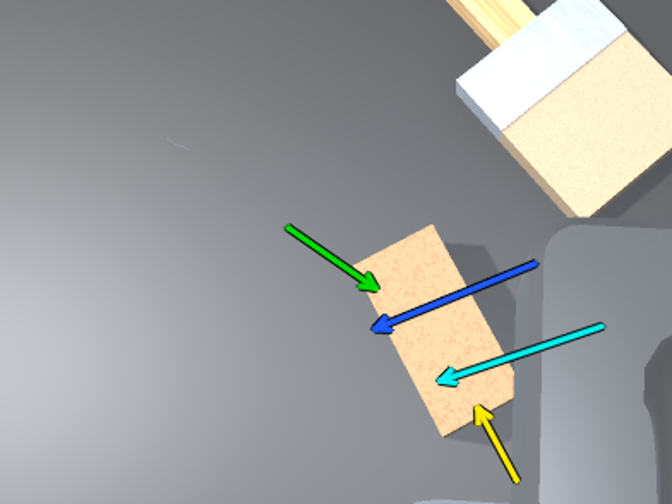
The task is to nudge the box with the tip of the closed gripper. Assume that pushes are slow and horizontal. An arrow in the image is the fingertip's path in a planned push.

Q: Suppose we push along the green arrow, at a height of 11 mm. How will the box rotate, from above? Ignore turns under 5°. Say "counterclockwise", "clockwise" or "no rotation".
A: no rotation
